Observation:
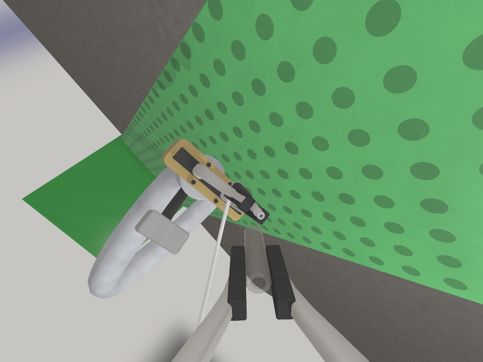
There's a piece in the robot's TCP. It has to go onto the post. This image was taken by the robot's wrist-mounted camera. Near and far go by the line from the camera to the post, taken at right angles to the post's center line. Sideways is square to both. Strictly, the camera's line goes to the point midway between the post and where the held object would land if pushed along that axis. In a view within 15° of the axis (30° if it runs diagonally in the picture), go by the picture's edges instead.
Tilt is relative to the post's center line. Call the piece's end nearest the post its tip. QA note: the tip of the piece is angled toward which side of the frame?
Right

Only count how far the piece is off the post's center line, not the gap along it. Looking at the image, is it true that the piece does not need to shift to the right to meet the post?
No

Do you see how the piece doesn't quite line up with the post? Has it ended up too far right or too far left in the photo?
It's ended up too far left.

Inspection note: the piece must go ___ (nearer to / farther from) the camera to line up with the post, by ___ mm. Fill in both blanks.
Nearer to, 2.1 mm
